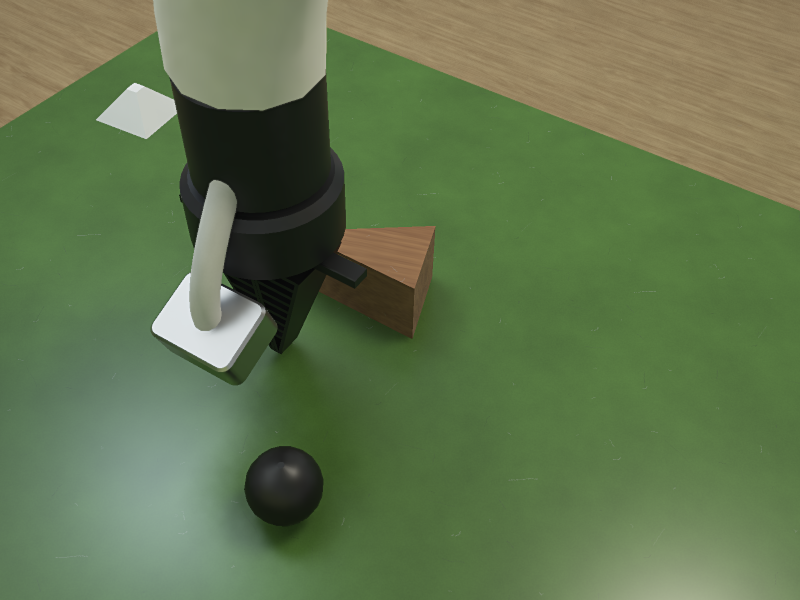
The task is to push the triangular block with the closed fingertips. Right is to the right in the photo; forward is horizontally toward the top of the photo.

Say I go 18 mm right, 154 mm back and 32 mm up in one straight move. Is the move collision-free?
No
